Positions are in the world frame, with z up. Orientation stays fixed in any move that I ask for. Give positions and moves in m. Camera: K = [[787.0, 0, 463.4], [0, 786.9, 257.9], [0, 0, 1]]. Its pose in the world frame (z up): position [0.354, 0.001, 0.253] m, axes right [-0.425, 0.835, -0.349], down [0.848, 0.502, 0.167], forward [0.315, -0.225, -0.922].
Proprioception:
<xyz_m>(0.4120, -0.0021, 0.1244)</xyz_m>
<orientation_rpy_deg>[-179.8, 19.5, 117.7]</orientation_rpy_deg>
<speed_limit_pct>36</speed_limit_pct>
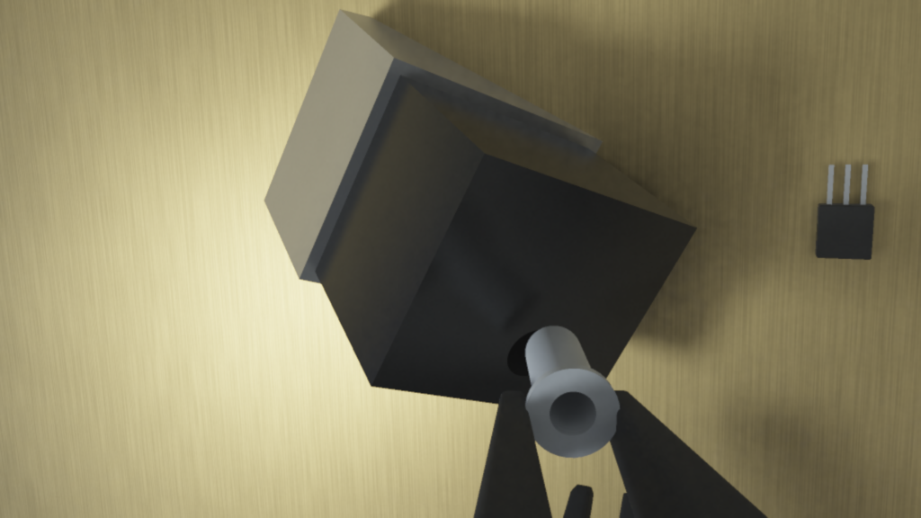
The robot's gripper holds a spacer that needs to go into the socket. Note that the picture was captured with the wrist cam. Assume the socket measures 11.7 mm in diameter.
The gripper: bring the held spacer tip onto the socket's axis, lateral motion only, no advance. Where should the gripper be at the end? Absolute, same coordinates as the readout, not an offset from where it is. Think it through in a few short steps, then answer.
Now at (0.4120, -0.0021, 0.1244)
Move by (0.0050, 0.0013, -0.0014)
x: 0.4120 + 0.0050 = 0.4170
y: -0.0021 + 0.0013 = -0.0008
z: 0.1244 - 0.0014 = 0.1230
Answer: (0.4170, -0.0008, 0.1230)

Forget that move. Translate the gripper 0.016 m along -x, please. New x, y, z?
(0.3960, -0.0021, 0.1244)
